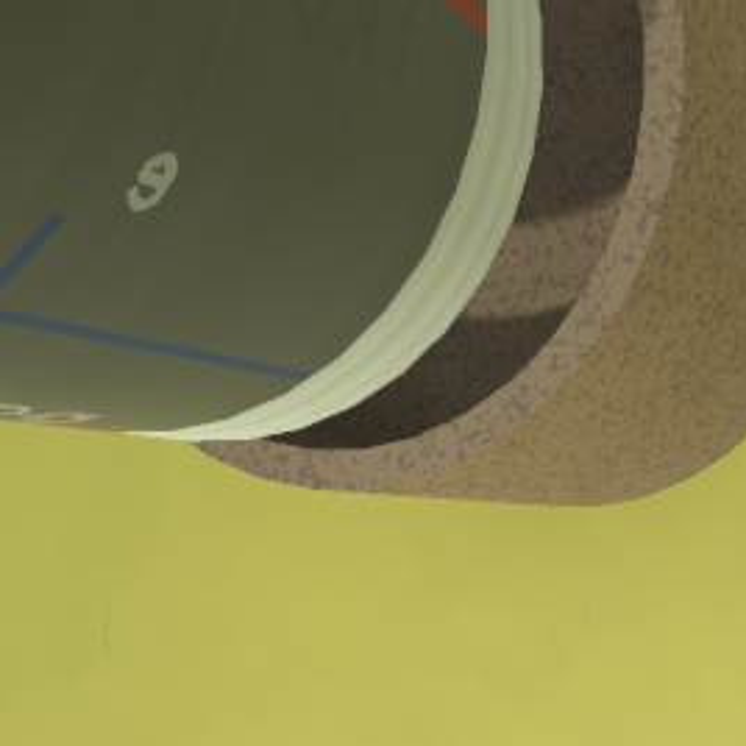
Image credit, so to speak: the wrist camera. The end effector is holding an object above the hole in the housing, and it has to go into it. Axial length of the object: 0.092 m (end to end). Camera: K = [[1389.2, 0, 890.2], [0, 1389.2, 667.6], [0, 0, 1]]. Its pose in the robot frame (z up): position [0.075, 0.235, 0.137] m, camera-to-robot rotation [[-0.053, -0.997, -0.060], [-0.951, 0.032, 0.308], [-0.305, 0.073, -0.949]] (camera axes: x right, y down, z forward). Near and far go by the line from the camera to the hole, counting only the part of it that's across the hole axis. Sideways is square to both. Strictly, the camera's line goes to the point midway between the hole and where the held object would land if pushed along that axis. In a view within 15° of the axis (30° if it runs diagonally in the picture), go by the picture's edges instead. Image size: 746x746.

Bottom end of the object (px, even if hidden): [220, 83]
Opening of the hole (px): [331, 98]
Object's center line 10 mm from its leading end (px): [141, 44]
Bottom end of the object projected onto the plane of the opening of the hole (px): [296, 115]

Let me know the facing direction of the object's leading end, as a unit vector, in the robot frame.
[0.02, 0.12, -0.99]

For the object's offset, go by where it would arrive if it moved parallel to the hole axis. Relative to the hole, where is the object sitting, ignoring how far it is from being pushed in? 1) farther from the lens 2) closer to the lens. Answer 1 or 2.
1

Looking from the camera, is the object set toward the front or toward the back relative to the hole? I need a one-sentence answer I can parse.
It is set toward the back.

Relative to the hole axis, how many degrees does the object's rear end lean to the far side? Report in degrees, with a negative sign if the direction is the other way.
-6

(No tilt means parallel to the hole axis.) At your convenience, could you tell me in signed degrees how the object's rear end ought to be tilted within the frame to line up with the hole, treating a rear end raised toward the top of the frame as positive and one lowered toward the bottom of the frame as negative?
-2°

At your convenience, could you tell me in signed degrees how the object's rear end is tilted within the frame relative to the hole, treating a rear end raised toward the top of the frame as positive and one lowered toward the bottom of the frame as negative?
+2°

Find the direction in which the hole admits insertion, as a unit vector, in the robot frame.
[0.00, 0.00, -1.00]

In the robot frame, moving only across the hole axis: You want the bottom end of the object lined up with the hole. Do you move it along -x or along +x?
+x
